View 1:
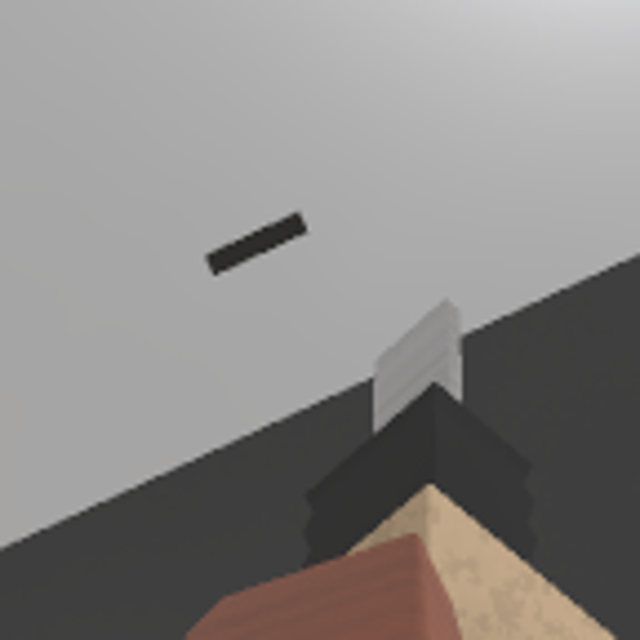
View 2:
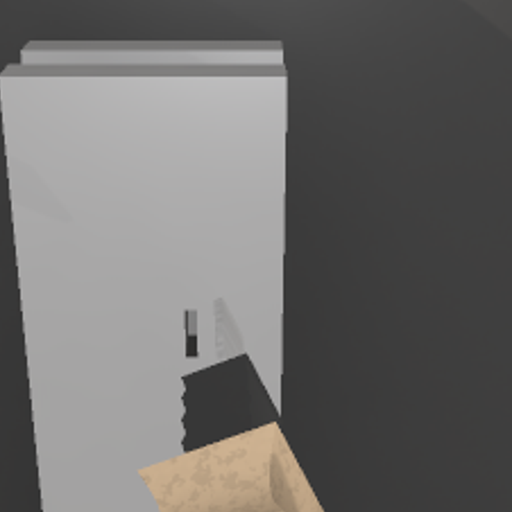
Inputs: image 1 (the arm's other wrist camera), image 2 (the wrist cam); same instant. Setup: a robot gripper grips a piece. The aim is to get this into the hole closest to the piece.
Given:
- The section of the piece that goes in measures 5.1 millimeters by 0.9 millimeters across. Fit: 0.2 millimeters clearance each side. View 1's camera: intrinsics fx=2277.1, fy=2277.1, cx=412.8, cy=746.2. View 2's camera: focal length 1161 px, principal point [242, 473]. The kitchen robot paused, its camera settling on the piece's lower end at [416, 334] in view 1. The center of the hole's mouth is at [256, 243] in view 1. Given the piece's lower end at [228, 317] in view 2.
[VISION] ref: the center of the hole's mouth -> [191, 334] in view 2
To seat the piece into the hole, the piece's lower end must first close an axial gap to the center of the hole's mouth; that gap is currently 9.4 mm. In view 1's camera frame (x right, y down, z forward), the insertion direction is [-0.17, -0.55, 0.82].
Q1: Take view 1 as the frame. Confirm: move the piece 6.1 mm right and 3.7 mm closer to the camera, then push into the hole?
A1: Not yet. That move goes the wrong way. Tilt the piece's rear end 11° right and 3° closer to the camera, pivoting on its tip. Roll it 23° clockwise, as seen from its rear end. Move the piece 6.1 mm left and 3.7 mm closer to the camera. Then push it straight in.
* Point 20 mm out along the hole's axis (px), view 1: [306, 404]
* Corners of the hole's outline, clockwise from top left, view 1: [203, 255], [298, 210], [308, 232], [213, 276]
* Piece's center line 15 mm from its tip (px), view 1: [418, 501]
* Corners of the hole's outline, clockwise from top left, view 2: [184, 310], [196, 310], [197, 357], [185, 357]
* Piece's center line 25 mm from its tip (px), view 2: [237, 486]
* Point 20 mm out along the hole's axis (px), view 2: [183, 419]
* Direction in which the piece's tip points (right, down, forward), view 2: [-0.04, -0.66, 0.75]
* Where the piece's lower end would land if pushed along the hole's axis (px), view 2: [229, 283]
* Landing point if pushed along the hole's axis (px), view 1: [386, 264]

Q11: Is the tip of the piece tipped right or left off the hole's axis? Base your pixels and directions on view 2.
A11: Left

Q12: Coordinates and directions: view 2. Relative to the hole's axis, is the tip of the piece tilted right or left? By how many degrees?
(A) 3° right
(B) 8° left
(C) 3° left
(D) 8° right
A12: C

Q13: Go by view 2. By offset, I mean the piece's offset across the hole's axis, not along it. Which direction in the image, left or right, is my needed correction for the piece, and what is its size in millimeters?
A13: Left, 3.8 mm

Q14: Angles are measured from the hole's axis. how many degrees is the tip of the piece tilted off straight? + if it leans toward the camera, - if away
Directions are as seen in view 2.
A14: +11°

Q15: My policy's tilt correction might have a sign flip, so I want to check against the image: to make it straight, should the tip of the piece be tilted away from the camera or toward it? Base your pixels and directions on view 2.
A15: The tip should be tilted away from the camera.

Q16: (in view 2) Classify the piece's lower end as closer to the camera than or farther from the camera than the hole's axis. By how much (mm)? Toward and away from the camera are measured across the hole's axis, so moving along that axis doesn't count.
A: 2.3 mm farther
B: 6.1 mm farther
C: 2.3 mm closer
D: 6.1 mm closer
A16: D

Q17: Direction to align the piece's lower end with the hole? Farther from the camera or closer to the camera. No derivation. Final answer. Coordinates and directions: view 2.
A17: Farther
